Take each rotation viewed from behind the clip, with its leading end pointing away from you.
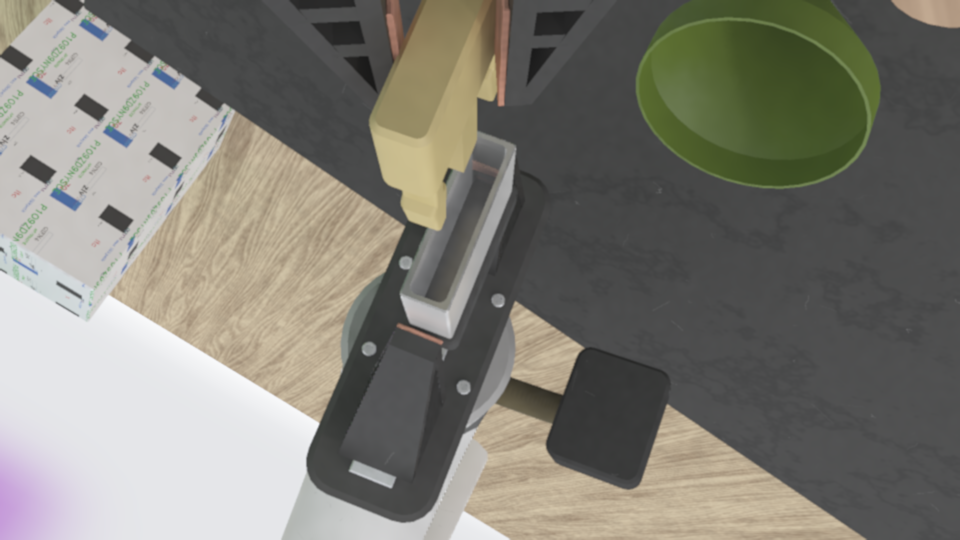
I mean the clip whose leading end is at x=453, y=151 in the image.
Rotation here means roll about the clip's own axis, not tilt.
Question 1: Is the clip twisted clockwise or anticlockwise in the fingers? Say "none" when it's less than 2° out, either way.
clockwise
